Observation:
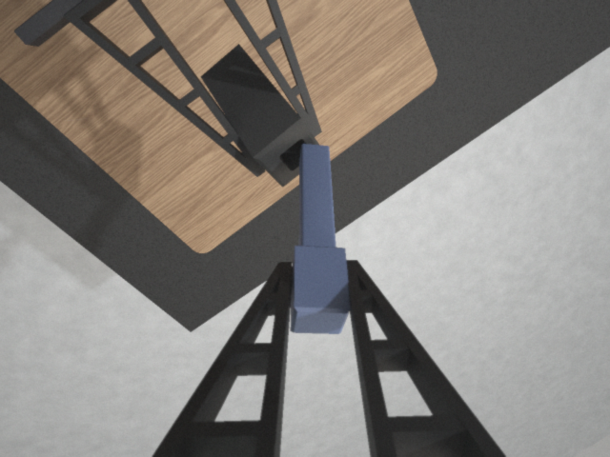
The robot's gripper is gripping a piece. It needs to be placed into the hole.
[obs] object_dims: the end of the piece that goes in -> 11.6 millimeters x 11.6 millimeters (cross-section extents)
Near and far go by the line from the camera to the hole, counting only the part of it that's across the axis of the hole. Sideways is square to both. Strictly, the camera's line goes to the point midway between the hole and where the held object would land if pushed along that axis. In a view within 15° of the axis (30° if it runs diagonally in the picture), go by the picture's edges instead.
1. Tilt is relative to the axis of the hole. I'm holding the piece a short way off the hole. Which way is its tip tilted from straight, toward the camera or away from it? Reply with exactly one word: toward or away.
away

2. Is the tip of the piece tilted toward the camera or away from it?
away

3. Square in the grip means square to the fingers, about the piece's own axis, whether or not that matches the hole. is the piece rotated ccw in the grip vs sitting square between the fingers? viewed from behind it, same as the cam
no

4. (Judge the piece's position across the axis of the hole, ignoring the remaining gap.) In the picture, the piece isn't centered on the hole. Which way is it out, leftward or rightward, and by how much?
Rightward, 5.8 mm

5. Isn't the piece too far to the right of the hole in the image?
Yes

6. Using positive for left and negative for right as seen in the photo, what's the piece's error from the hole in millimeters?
-5.8 mm

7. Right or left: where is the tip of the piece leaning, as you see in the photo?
right

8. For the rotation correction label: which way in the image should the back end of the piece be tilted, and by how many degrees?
Right, 23.4°

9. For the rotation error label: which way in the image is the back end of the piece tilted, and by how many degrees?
Left, 23.4°

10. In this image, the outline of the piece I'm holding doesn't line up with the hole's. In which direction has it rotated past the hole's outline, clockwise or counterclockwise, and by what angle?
Clockwise, 33.8°.
